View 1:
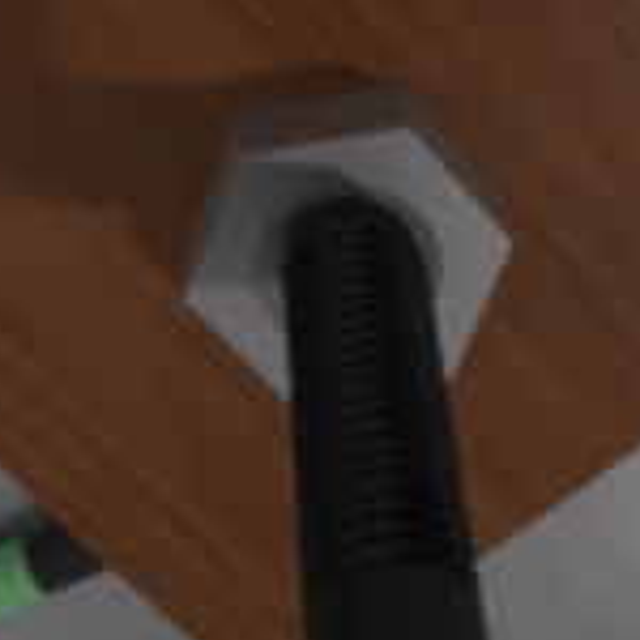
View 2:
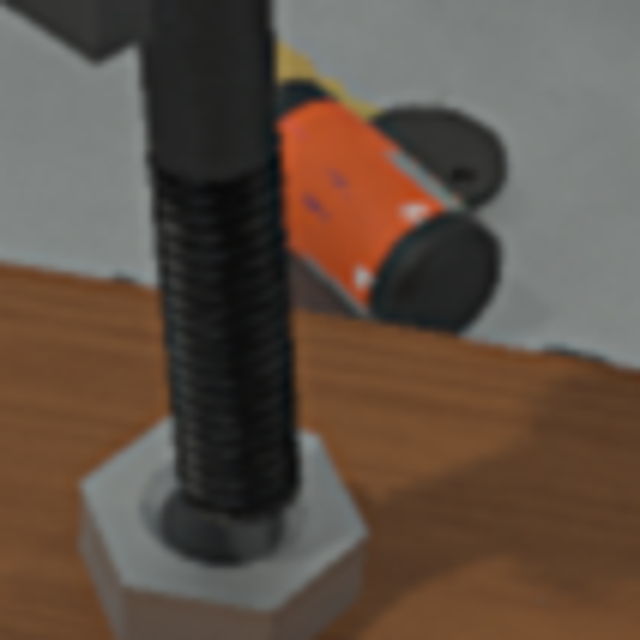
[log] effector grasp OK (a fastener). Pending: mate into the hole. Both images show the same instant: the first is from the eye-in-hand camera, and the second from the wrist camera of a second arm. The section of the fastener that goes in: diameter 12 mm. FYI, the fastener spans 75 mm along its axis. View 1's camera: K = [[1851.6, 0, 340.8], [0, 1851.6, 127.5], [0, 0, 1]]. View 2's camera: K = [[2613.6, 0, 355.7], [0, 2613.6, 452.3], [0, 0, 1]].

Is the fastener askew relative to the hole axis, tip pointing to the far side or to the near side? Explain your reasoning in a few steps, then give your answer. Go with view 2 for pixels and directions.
Tip at (240, 489)
50 mm back along its center line: (204, 14)
If it were straight, that would be at (271, 51)
The difference has a component of 39.0 px to the far side
At about 7.17 px/mm, that's 39.0 / 7.17 = 5.4 mm
Its tail end leans asin(5.4 / 50) = 6° that way, so its tip points to the near side
=> Near side
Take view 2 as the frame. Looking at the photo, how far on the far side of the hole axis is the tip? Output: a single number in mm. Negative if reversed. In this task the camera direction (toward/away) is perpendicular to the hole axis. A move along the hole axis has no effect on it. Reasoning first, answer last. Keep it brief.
View 2: tip at (240, 489), hole at (223, 507)
View 1: tip at (355, 271), hole at (348, 271)
Let g be the gap along the axis, d the offset away from view 2's camera, and s the offset to the right in view 2
s ≈ 1.5 mm
In view 2 it looks 1.8 mm out along the axis: 0.7 g + 0.71 d = 1.8
In view 1 it looks 0.5 mm across the axis (right is positive): -0.74 d - 0.67 s = 0.5
Solving: g = 4.6 mm, d = -2.0 mm
=> -2.0
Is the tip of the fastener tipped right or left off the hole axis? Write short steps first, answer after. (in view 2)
Tip at (240, 489)
50 mm back along its center line: (204, 14)
If it were straight, that would be at (271, 51)
The difference has a component of 70.3 px left
At about 12.31 px/mm, that's 70.3 / 12.31 = 5.7 mm
Its tail end leans asin(5.7 / 50) = 7° that way, so its tip points right
=> Right
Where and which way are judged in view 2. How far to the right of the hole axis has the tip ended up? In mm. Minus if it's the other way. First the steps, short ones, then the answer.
Tip at (240, 489), hole at (223, 507)
Gap along the axis ≈ 4.7 mm
Pushed straight in, it lands at (238, 524)
Its miss has a component of 15.9 px right
Scale that way ≈ 10.49 px/mm
Offset = 15.9 / 10.49 = 1.5 mm
=> 1.5
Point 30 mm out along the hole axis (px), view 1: (371, 477)
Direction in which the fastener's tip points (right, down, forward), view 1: [-0.06, -0.54, 0.84]
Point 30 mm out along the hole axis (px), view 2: (238, 268)
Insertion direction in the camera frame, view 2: [-0.08, 0.71, 0.70]
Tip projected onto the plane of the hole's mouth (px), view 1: (351, 244)
